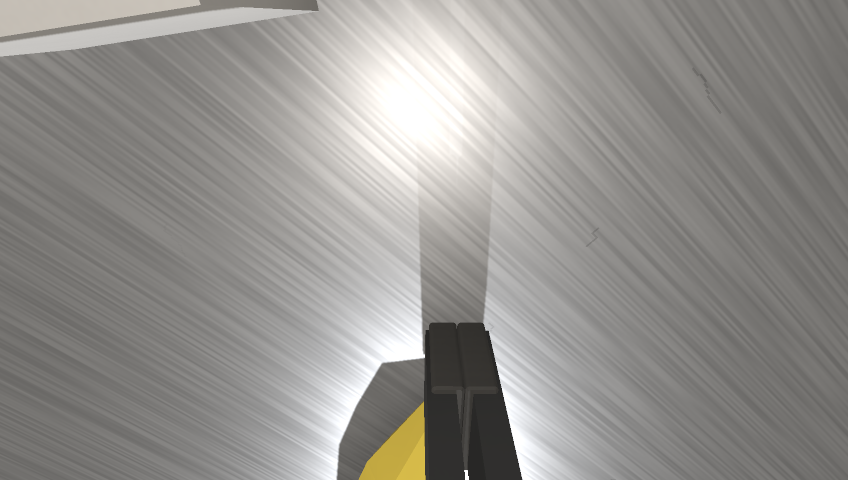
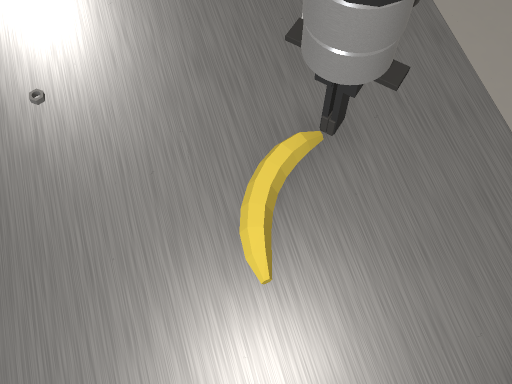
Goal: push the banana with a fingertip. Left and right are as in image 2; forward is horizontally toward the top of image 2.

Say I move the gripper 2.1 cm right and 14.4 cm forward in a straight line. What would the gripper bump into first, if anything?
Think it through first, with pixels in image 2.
Path of the gripper's tip: (331, 124) to (343, 8)
Height above the table: 0.5 cm to 0.5 cm
After 7.1 cm, a finger hits the block at (338, 53).
Answer: The block
